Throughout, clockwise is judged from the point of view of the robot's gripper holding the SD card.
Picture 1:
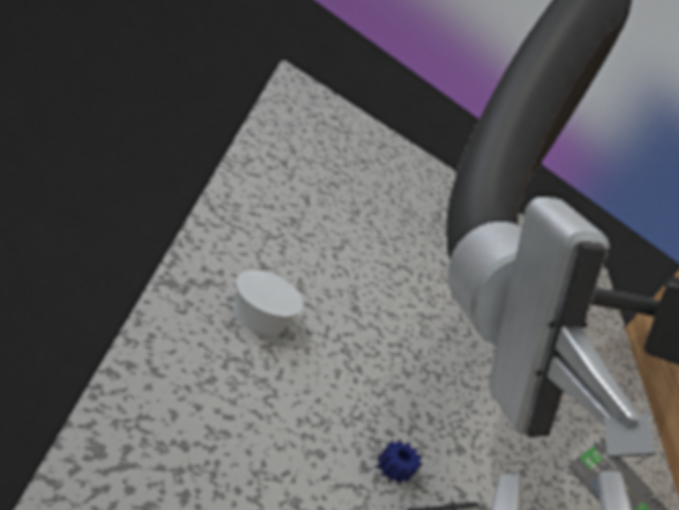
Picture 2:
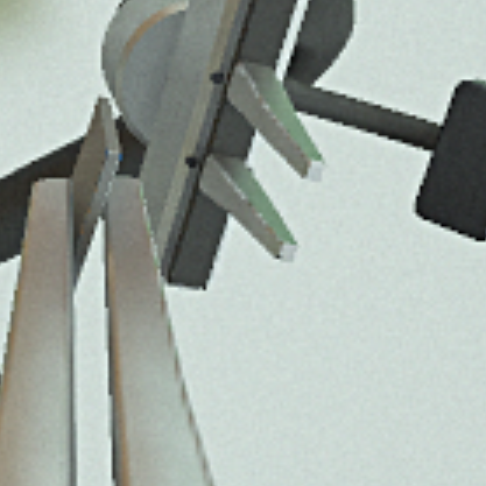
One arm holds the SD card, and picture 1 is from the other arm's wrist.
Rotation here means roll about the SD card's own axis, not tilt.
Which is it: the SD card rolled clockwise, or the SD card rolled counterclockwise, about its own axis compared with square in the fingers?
clockwise
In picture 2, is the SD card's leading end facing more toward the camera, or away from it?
away
